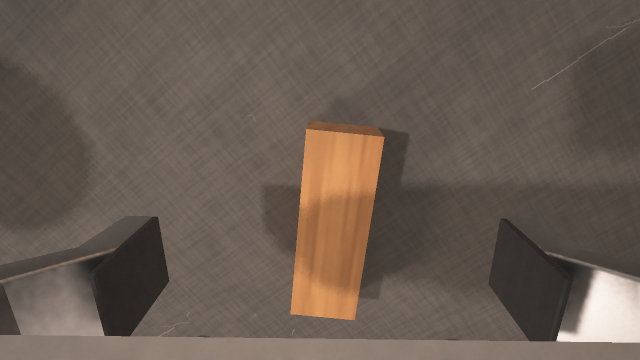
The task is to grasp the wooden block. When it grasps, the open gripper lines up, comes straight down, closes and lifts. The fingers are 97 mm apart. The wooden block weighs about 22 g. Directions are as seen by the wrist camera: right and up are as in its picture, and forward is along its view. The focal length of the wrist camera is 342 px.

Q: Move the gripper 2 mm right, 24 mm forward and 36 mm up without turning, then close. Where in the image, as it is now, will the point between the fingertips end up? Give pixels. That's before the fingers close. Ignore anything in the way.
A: (331, 138)

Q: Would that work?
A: Yes

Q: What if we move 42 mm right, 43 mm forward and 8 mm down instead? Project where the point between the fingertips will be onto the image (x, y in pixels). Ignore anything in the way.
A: (423, 248)

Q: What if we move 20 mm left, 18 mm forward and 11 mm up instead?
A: (268, 208)

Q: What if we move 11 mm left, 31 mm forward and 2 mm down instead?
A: (296, 240)
